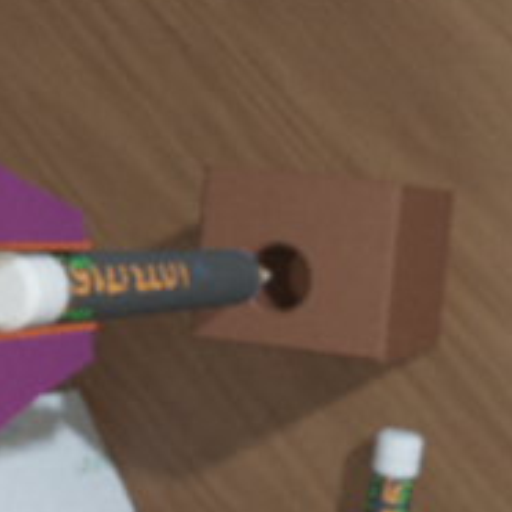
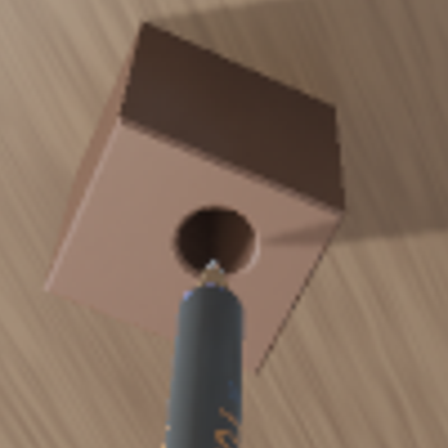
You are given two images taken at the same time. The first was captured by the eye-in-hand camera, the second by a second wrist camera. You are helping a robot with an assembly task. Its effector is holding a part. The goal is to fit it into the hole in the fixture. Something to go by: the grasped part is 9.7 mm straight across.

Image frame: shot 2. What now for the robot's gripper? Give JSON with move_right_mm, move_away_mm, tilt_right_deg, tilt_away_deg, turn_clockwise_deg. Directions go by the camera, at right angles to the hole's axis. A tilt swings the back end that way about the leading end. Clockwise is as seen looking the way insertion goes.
{"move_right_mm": 0.2, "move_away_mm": -0.7, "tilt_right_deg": 0, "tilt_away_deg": 0, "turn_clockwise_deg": 0}
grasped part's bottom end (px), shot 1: (266, 275)
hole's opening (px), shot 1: (276, 278)
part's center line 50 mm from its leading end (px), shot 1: (149, 282)
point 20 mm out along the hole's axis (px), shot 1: (237, 281)
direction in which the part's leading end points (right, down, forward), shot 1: [0.26, -0.06, 0.96]
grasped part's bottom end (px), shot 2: (214, 263)
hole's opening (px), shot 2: (216, 244)
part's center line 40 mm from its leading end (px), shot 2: (205, 404)
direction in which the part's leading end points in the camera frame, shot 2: [0.00, -0.53, 0.85]
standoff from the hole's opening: 5.2 mm
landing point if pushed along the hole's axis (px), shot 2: (215, 248)
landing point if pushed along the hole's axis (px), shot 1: (276, 274)
